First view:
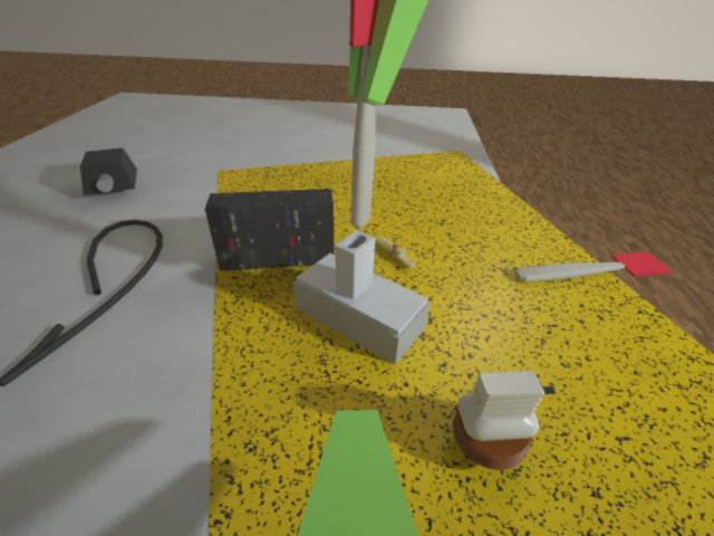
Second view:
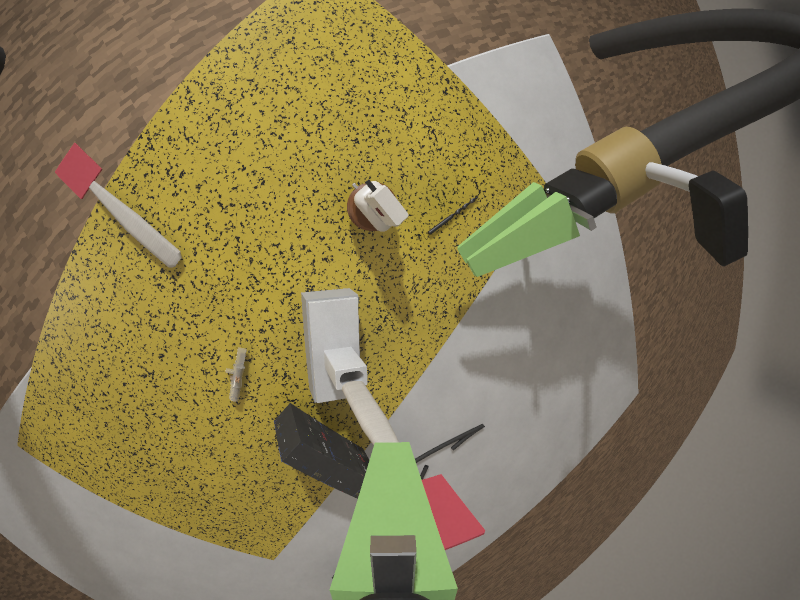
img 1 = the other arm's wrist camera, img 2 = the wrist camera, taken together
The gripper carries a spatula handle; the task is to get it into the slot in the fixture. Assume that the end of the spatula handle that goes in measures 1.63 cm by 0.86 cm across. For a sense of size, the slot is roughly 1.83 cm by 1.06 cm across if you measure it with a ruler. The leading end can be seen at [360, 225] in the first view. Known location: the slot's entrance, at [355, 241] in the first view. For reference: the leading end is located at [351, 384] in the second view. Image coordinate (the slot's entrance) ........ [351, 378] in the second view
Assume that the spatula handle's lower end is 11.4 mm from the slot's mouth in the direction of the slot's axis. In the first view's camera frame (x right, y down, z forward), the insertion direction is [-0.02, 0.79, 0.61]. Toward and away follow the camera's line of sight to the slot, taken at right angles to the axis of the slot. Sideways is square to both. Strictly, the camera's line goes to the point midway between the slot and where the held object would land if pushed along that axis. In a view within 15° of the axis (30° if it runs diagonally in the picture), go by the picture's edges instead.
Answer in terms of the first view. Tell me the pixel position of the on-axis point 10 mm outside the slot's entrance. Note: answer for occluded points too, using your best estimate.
[355, 228]

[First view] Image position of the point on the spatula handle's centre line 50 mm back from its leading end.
[363, 150]

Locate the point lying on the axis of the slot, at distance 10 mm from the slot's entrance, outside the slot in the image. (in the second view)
[355, 384]

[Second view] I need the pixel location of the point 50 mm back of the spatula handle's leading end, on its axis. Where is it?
[374, 422]

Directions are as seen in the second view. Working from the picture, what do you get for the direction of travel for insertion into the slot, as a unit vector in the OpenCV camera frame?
[-0.38, -0.25, 0.89]

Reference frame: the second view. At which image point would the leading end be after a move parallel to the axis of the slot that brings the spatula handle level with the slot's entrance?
[347, 377]

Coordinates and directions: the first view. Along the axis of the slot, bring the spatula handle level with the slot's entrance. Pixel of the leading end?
[359, 239]

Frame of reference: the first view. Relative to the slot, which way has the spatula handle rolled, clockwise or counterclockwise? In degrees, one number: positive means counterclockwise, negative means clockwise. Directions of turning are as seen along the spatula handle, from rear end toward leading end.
+0.6

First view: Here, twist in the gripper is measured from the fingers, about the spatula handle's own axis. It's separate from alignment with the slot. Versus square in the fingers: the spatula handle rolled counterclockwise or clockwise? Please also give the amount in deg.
0.0°

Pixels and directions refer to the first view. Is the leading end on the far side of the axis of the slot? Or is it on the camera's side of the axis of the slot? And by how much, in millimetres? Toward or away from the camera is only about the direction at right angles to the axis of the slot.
Far side, 2.0 mm

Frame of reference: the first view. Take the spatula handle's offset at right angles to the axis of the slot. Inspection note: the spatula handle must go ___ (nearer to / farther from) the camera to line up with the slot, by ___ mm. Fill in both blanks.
Nearer to, 2.0 mm

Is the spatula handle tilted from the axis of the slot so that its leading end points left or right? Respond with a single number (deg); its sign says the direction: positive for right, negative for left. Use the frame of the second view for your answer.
+1.3
